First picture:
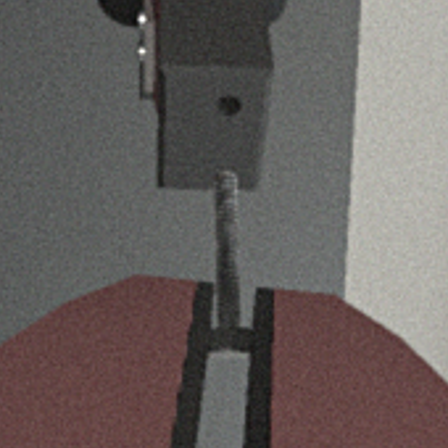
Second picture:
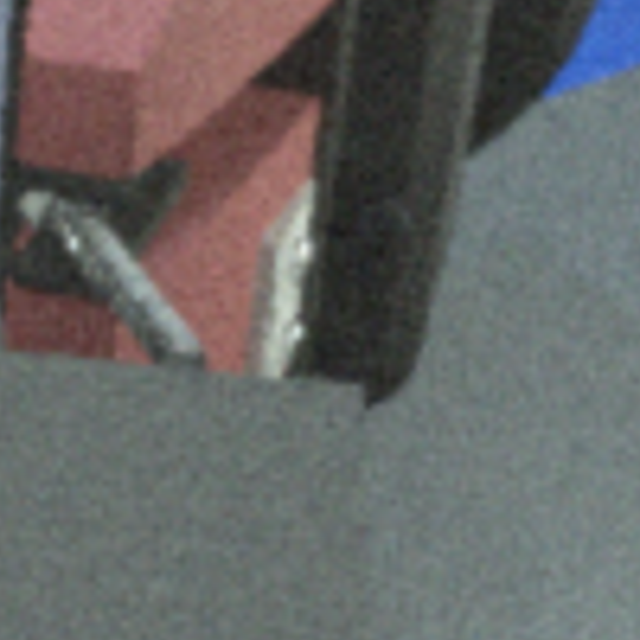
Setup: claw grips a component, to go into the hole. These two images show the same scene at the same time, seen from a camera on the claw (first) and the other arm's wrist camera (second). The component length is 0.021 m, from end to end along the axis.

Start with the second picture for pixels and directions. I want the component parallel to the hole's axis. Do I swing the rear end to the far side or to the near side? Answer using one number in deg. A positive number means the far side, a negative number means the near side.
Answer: +2.7

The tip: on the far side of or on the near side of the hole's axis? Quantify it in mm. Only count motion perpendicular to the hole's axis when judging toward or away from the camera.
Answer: 0.4 mm to the far side

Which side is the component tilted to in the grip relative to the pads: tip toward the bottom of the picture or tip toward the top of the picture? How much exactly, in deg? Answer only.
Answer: 7.3° down

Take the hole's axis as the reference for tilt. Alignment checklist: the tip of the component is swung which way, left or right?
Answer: right

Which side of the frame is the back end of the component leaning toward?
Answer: Left
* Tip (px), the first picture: (224,176)
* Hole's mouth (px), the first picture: (228,105)
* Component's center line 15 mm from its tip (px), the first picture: (228,298)
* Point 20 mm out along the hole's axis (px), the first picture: (236,220)
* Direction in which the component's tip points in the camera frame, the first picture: [-0.03, -0.92, 0.38]
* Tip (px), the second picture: (186,367)
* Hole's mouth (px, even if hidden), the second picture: (254,446)
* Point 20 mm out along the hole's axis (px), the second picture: (259,271)
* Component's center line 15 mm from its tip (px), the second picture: (91,244)
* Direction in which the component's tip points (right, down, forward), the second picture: [0.39, 0.49, -0.78]
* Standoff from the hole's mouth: 8.5 mm
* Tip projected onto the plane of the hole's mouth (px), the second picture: (179,447)
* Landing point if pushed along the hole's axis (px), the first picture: (221,130)
